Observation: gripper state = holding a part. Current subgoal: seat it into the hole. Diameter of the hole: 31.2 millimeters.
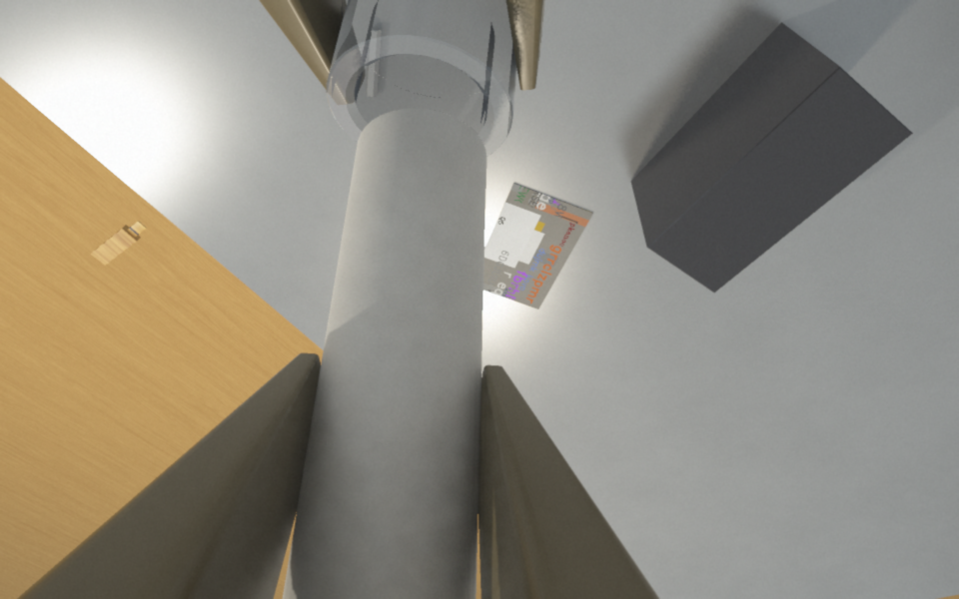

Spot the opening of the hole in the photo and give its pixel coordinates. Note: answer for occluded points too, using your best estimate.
(420, 113)

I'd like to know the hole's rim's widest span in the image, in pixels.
136

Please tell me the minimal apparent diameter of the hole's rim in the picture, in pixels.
92

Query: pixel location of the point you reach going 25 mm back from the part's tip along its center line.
(414, 245)

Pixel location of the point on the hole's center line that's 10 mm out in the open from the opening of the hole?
(414, 147)

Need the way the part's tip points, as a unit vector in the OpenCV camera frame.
[0.03, -0.88, 0.47]

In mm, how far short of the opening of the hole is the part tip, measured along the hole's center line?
7.4 mm

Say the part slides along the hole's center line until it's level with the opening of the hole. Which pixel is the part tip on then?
(426, 132)

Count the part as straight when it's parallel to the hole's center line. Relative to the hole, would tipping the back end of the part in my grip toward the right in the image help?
No

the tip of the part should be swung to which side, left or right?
right

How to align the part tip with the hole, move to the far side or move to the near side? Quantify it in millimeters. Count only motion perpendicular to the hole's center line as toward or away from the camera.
6.3 mm to the near side

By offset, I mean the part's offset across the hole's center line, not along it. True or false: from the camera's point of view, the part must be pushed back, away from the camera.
False

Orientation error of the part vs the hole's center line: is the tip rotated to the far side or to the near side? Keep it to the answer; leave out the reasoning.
Far side

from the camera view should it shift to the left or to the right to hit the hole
to the left

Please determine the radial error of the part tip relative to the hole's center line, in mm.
6.7
